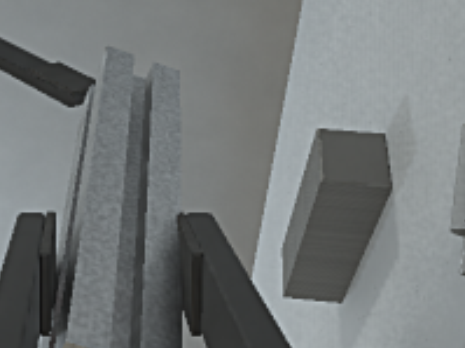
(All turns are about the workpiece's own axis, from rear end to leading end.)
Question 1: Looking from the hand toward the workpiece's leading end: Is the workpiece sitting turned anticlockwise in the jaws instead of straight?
No
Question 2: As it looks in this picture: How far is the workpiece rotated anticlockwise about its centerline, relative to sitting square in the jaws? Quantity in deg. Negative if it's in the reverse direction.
-19.1
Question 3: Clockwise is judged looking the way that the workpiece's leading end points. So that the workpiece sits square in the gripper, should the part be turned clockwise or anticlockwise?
Anticlockwise
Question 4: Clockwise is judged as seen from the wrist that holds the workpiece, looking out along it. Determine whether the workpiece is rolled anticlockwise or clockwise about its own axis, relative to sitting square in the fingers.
Clockwise
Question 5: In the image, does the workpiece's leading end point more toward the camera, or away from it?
Away
